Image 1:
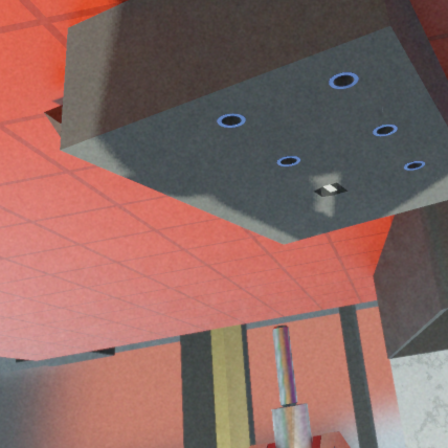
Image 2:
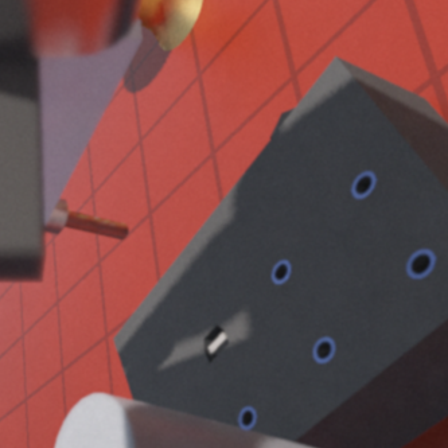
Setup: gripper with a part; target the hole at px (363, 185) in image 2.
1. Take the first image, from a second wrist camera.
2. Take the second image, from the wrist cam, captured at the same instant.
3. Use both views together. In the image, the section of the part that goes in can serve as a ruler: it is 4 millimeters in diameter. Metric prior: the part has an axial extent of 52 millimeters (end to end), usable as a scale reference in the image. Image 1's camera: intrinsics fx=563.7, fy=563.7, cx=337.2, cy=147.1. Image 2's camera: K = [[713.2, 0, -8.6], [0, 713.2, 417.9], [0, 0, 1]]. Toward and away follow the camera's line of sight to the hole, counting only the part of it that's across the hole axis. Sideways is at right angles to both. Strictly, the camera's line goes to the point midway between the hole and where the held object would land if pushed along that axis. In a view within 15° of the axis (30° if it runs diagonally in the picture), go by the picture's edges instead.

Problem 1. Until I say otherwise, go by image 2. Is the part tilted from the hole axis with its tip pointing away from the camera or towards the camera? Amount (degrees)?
Towards, 3°
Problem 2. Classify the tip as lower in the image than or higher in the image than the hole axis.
Lower
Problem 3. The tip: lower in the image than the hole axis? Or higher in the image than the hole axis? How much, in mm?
Lower, 26 mm
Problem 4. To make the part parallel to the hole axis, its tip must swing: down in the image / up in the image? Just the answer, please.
Down
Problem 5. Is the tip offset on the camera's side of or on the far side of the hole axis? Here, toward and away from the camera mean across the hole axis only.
Far side
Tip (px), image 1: (280, 325)
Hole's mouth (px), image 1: (231, 120)
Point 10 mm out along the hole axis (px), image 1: (234, 163)
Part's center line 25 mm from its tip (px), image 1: (293, 439)
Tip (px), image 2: (125, 232)
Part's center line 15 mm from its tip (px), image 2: (71, 219)
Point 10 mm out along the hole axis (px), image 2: (331, 172)
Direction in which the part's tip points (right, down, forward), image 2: [0.93, 0.11, 0.35]
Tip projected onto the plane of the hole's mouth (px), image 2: (242, 265)
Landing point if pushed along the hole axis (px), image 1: (265, 183)
